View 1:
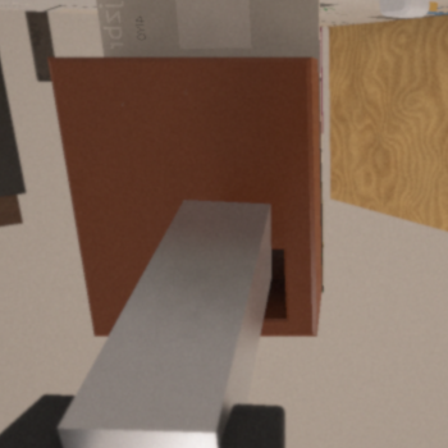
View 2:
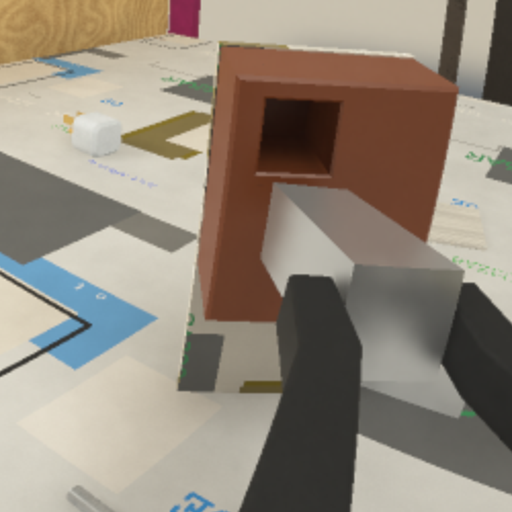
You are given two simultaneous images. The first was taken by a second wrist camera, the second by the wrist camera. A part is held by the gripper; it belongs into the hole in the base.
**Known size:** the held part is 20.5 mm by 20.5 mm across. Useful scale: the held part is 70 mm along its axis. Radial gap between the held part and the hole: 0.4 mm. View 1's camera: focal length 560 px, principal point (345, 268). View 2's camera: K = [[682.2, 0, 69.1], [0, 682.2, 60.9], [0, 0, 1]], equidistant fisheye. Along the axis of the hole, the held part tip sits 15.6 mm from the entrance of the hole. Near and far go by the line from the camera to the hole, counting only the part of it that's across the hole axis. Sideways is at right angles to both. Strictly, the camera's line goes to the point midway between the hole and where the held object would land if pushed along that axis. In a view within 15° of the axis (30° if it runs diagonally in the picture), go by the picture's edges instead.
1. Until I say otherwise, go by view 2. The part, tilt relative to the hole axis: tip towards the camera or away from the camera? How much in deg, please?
Away, 11 deg

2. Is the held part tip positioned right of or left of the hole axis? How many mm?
Left, 10 mm

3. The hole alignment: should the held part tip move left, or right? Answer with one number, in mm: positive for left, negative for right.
-10

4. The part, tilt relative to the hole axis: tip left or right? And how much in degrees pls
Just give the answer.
Left, 6 deg

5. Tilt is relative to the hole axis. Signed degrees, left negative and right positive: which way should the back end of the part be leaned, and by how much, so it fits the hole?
-6°

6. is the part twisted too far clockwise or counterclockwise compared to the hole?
clockwise

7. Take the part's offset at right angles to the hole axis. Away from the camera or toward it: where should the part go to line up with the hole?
Toward it

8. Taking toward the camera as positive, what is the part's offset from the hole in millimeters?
-16 mm

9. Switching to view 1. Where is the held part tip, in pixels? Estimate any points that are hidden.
(229, 239)

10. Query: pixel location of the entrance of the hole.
(247, 285)

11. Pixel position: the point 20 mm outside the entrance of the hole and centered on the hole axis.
(234, 314)

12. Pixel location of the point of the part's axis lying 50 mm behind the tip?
(181, 380)

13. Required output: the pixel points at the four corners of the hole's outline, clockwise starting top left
(207, 250), (283, 249), (286, 319), (213, 319)

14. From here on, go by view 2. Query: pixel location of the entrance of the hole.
(299, 138)

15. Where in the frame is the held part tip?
(304, 224)

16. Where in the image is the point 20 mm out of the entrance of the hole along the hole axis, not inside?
(316, 165)

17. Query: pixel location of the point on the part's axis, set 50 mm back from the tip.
(362, 286)

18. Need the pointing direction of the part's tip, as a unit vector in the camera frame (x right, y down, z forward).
[0.11, -0.01, 0.99]

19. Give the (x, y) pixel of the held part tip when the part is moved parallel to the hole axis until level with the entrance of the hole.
(293, 199)

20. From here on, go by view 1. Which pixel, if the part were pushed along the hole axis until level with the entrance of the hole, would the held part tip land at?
(240, 223)

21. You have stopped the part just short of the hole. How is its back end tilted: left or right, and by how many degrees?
Right, 7°
